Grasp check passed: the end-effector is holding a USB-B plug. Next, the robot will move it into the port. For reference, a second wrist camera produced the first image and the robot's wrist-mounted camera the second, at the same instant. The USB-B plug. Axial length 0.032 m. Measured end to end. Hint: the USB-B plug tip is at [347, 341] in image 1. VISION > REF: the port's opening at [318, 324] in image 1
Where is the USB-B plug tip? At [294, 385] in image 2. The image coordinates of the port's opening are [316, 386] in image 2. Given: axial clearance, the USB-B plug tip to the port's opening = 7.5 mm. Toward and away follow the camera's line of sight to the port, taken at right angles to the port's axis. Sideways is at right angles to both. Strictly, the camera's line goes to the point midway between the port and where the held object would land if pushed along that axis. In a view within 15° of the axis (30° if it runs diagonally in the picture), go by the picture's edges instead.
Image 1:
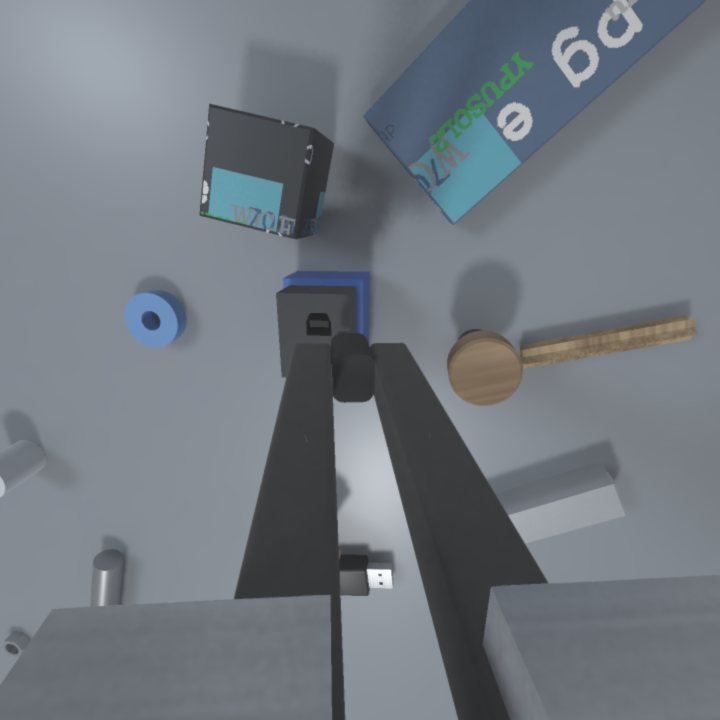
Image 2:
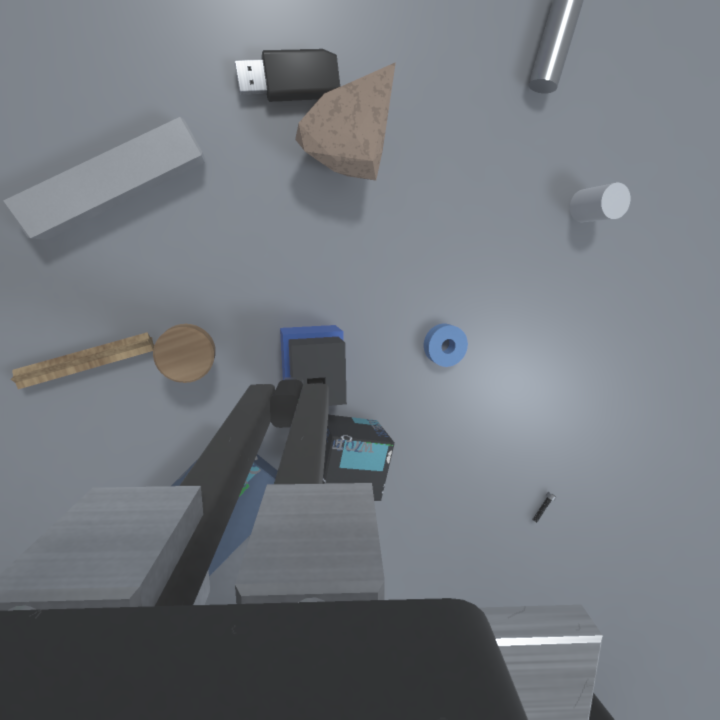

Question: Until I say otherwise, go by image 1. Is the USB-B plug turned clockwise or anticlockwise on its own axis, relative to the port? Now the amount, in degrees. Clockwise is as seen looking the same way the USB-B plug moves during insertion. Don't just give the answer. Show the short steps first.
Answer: Across its tip, its midline runs from [334, 341] to [360, 341]
Matched to the port, that would run from [334, 342] to [360, 341]
So it's rolled about 1° clockwise
Final answer: 1 degree clockwise

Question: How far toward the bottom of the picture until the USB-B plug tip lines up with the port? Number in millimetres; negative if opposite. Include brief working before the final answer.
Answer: Tip at [347, 341], port at [318, 324]
Gap along the axis ≈ 7.5 mm
Pushed straight in, it lands at [350, 335]
Its miss has a component of 9.8 px toward the bottom of the picture
Scale that way ≈ 2.92 px/mm
Offset = 9.8 / 2.92 = 3.4 mm
Final answer: -3.4

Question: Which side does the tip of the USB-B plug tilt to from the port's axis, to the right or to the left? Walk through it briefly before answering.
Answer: Tip at [347, 341]
30 mm back along its center line: [352, 375]
If it were straight, that would be at [328, 376]
The difference has a component of 23.9 px to the right
At about 3.95 px/mm, that's 23.9 / 3.95 = 6.1 mm
Its tail end leans asin(6.1 / 30) = 12° that way, so its tip points to the left
Final answer: Left

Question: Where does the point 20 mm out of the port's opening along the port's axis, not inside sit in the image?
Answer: [303, 341]

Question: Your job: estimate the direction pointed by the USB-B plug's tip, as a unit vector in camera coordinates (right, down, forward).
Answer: [-0.07, -0.32, 0.94]

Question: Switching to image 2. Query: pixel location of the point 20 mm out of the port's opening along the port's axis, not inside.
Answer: [323, 399]

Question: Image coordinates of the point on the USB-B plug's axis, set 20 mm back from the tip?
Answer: [288, 400]

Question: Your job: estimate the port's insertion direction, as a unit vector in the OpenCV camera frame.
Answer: [-0.24, -0.22, 0.94]

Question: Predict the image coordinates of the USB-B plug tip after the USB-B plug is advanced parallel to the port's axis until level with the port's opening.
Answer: [292, 380]

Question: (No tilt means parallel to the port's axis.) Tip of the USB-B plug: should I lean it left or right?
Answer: Left.

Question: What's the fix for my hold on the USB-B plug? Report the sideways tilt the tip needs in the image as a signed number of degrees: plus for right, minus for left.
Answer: -11°
